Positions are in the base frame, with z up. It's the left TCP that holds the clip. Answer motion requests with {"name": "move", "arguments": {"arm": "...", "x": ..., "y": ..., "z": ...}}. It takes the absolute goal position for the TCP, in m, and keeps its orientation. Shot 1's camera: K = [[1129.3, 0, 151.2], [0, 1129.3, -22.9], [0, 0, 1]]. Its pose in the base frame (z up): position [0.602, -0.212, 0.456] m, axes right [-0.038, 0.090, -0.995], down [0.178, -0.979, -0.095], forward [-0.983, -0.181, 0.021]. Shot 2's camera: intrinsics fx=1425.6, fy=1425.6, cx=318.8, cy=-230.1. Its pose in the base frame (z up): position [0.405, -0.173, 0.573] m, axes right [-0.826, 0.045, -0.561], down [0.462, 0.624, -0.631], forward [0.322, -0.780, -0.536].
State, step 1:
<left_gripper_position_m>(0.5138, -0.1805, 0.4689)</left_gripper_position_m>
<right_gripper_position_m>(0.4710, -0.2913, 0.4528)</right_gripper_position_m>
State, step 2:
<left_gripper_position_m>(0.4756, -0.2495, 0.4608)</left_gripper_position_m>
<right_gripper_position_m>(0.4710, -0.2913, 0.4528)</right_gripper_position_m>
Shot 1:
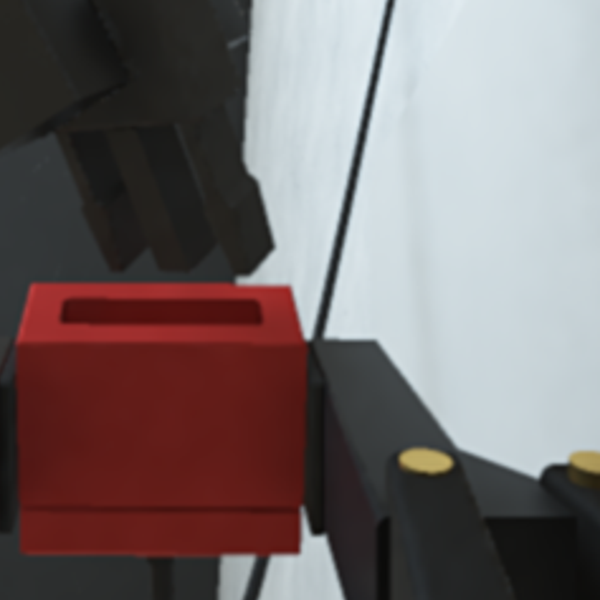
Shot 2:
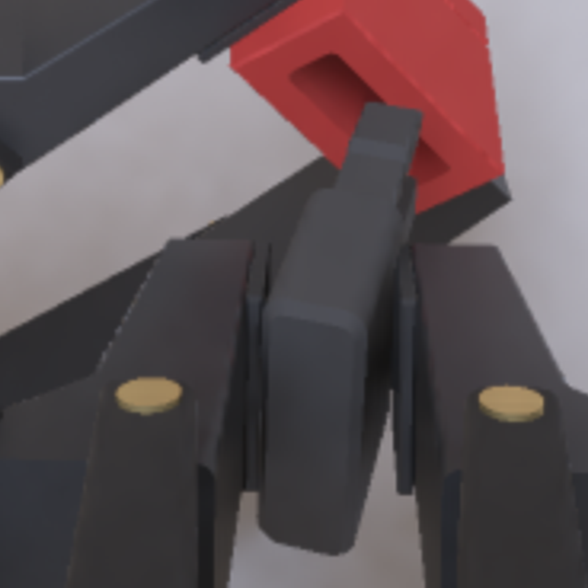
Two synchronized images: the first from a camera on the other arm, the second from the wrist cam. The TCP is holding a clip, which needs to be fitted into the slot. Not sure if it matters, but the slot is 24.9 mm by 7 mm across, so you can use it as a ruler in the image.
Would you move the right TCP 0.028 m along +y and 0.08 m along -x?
{"name": "move", "arguments": {"arm": "right", "x": 0.3910, "y": -0.2633, "z": 0.4528}}
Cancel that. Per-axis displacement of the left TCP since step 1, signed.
(-0.0382, -0.0690, -0.0081)
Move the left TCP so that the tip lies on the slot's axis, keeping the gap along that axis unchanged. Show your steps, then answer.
Now at (0.4756, -0.2495, 0.4608)
Move by (-0.0001, -0.0003, 0.0035)
x: 0.4756 - 0.0001 = 0.4755
y: -0.2495 - 0.0003 = -0.2498
z: 0.4608 + 0.0035 = 0.4643
Answer: {"name": "move", "arguments": {"arm": "left", "x": 0.4755, "y": -0.2498, "z": 0.4643}}
